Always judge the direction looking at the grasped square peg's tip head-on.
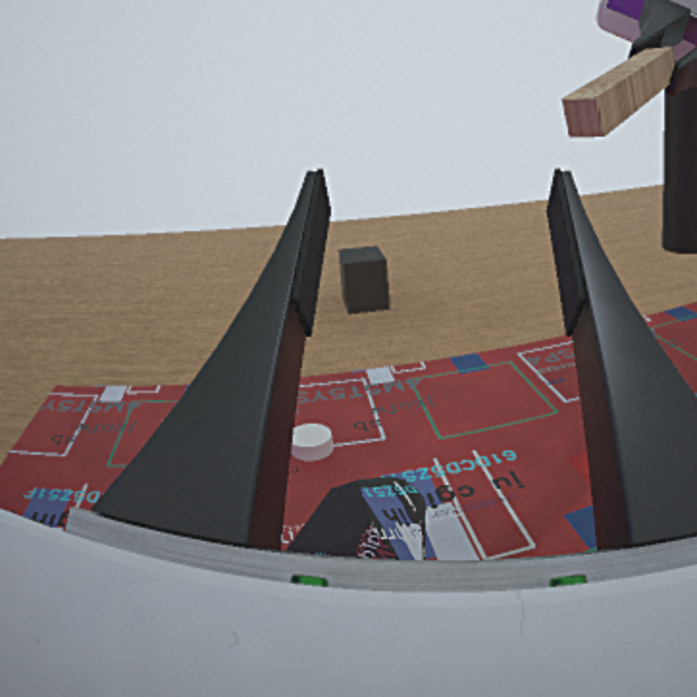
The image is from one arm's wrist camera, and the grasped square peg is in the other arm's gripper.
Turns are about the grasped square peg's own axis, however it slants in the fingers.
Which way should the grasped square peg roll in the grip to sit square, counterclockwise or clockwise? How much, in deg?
Clockwise, 28°
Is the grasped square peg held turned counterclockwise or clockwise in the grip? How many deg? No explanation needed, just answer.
Counterclockwise, 28°
